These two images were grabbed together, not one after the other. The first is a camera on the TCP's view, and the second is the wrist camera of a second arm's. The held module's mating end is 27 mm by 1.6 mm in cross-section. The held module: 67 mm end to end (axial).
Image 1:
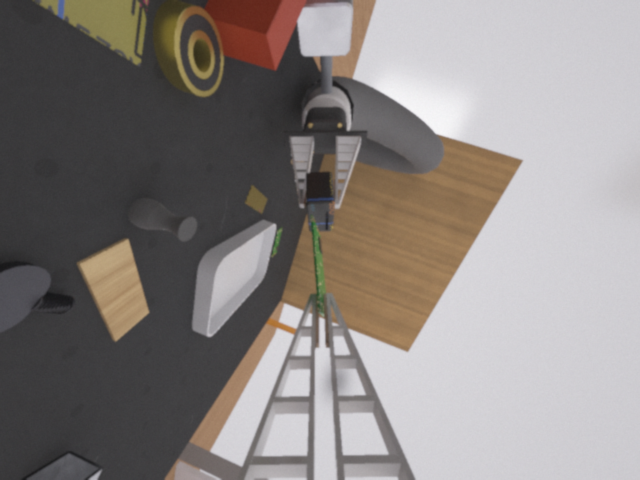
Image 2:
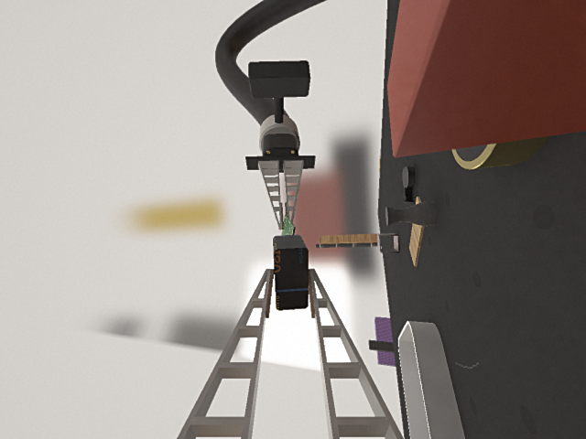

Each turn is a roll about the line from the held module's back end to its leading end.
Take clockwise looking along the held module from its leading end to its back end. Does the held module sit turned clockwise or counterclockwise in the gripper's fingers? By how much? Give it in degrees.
11° clockwise

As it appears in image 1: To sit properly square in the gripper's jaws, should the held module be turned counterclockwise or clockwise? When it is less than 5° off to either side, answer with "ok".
Clockwise

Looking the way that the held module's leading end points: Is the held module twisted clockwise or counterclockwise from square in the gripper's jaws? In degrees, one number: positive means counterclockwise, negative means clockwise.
11

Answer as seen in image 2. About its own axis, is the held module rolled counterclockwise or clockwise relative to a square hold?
Clockwise

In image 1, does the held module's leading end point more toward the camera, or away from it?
Away
